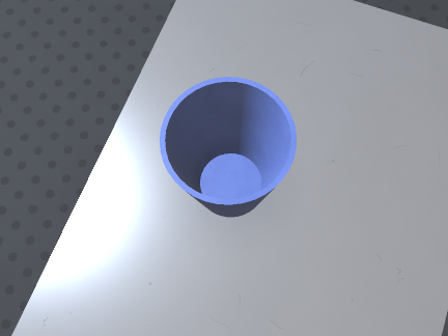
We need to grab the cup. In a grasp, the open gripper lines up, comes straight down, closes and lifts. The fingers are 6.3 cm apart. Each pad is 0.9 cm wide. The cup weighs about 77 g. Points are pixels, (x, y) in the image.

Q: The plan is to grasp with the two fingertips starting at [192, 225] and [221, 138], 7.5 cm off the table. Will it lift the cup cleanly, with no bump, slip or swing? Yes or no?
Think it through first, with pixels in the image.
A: Way in: clear.
The fingers overlap it by 2.1 cm from their tips.
Width at the pads: 0.5 cm
Once gripped, the pads press on it head-on.
Weight: about 77 g
Center of mass: [229, 165], 3.9 cm horizontally from the middle of where it's gripped
The pads can hold that.
Answer: Yes
